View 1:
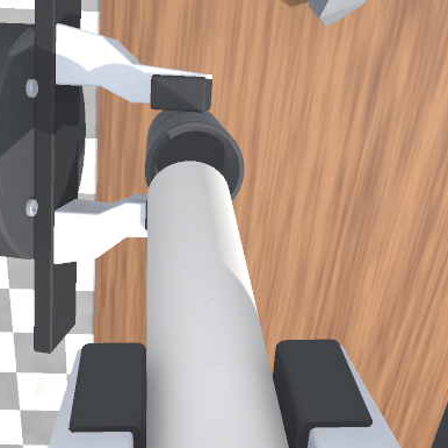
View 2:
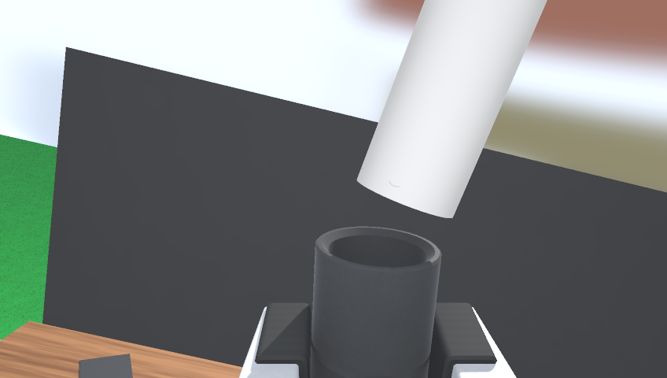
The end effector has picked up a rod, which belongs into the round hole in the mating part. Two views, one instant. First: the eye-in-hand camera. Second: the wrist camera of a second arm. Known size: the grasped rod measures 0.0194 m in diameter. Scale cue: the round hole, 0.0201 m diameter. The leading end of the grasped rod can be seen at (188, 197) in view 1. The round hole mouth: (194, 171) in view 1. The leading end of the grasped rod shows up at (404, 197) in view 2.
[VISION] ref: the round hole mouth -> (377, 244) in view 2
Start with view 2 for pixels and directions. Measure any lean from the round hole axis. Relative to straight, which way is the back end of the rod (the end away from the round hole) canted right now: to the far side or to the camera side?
Far side
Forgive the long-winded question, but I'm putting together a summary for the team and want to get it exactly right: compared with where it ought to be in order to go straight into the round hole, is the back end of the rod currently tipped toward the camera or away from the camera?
Away
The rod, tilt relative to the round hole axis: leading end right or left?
left
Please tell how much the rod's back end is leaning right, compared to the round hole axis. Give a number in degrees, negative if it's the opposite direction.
17
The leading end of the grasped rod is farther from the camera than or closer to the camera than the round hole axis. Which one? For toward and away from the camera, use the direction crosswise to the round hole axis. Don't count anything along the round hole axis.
closer
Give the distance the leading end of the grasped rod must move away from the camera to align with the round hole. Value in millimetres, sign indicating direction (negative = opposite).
1.3
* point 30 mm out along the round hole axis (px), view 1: (205, 202)
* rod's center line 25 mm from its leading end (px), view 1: (195, 263)
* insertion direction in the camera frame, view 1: [-0.02, -0.25, 0.97]
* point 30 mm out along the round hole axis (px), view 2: (389, 92)
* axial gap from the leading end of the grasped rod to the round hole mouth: 10.6 mm
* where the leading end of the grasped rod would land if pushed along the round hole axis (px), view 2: (399, 249)
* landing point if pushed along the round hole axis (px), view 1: (185, 186)
